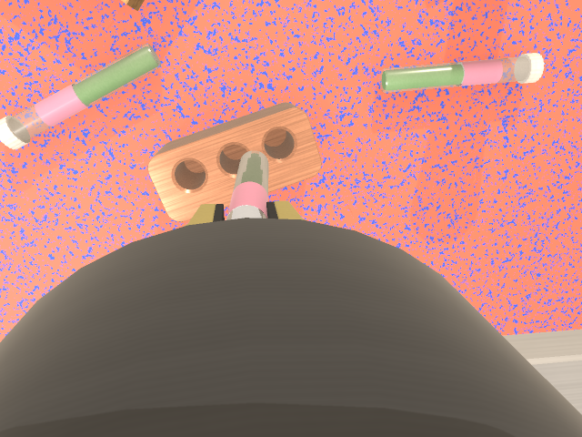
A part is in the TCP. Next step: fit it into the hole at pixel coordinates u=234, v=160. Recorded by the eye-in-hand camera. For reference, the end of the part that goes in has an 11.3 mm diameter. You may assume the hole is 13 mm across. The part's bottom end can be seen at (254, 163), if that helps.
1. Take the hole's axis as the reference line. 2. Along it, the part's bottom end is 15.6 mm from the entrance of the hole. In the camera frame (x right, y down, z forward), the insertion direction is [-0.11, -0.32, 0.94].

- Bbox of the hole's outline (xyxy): [219, 145, 249, 175]
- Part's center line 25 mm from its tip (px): (251, 184)
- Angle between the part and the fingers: 6 degrees
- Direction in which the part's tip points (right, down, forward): [-0.04, -0.40, 0.92]
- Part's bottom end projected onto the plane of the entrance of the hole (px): (253, 156)
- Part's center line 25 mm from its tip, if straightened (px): (256, 178)
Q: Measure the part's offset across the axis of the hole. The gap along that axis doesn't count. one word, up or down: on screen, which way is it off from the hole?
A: up
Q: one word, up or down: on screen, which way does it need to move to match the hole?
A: down
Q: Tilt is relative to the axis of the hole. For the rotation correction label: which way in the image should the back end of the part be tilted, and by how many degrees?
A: Right, 4°
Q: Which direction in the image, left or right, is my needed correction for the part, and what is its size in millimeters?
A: Left, 7.9 mm
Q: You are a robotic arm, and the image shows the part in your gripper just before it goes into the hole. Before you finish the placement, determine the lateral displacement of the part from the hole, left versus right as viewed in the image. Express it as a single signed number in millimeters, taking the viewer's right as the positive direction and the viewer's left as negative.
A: +7.9 mm
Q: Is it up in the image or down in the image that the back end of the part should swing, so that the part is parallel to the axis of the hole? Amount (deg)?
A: 5 degrees up
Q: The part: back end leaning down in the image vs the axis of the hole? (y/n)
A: Yes
